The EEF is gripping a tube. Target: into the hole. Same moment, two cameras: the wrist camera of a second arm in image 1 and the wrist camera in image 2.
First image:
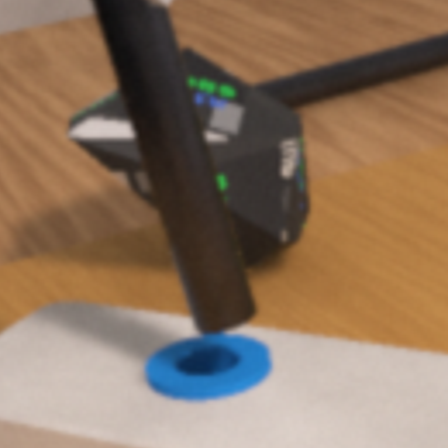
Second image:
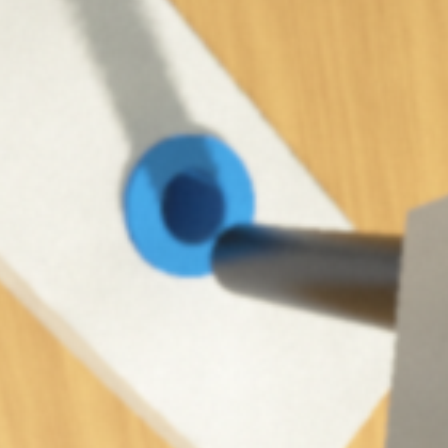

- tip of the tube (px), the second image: (244, 259)
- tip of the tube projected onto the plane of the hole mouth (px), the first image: (232, 373)
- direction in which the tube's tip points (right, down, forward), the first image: [0.29, 0.86, 0.43]
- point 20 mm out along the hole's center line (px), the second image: (248, 214)
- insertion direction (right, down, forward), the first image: [0.13, 0.88, 0.46]
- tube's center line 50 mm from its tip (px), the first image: (158, 97)
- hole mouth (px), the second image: (194, 206)

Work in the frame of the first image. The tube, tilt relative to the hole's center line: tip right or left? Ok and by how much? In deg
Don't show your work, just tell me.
right, 9°

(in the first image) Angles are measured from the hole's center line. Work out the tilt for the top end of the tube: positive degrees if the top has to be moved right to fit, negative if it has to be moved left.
+9°
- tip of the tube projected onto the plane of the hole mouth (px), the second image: (210, 252)
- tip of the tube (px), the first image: (225, 318)
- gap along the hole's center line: 13.1 mm
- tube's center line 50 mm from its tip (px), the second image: (376, 280)

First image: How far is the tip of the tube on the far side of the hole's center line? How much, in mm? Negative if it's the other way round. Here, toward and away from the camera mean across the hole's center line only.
-8.2

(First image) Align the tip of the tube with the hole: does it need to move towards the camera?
no
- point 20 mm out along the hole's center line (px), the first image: (196, 277)
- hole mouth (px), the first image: (207, 360)
